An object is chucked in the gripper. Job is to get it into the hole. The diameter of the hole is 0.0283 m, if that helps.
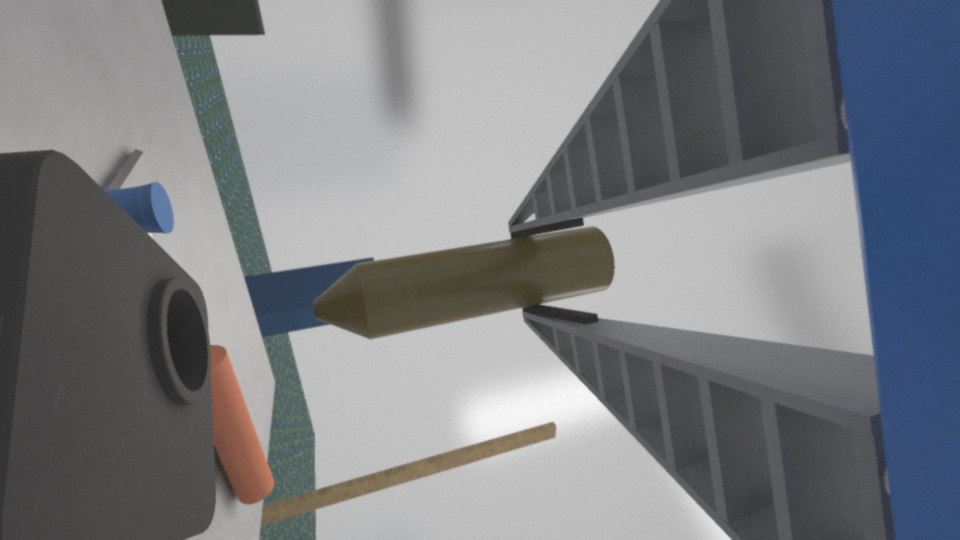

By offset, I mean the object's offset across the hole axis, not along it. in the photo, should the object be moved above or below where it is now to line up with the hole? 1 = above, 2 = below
2
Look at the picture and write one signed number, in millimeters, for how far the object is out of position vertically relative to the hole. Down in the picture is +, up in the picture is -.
-1.8 mm
